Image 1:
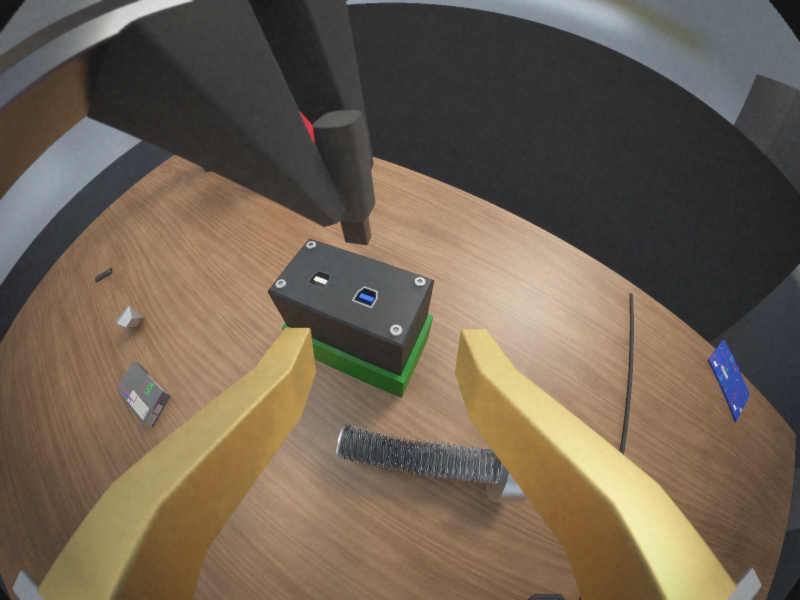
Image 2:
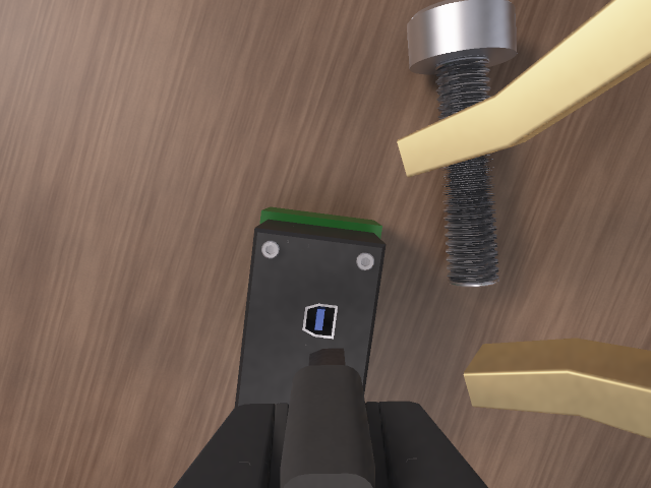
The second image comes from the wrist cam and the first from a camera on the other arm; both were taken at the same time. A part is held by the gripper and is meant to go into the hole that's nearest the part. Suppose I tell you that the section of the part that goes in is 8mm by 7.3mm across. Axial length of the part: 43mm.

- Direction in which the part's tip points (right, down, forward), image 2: [0.00, -0.19, 0.98]
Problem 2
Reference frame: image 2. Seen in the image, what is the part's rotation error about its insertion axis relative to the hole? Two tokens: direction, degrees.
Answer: anticlockwise 8
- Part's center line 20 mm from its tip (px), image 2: (327, 415)
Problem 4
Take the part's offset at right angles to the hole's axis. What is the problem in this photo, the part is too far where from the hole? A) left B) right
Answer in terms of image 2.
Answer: B
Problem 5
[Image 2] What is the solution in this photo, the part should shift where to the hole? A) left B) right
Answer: A
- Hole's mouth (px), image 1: (366, 296)
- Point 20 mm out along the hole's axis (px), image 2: (319, 342)
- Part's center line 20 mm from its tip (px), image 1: (350, 189)
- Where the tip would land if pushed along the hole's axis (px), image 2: (325, 316)
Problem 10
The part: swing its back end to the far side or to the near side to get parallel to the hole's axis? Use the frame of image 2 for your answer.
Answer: Near side
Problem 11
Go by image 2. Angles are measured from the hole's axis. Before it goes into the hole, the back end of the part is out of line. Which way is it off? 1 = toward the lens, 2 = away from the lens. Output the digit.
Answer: 2
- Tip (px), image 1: (359, 237)
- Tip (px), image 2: (326, 365)
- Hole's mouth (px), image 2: (319, 320)
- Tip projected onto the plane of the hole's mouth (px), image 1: (367, 300)
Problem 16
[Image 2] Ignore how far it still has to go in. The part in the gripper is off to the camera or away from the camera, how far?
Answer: To the camera, 1.1 mm.
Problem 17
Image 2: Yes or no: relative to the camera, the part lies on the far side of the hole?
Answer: No
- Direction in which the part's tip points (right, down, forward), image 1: [0.06, 0.55, 0.84]
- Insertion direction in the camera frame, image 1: [-0.01, 0.53, 0.85]
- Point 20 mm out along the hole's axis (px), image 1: (362, 267)
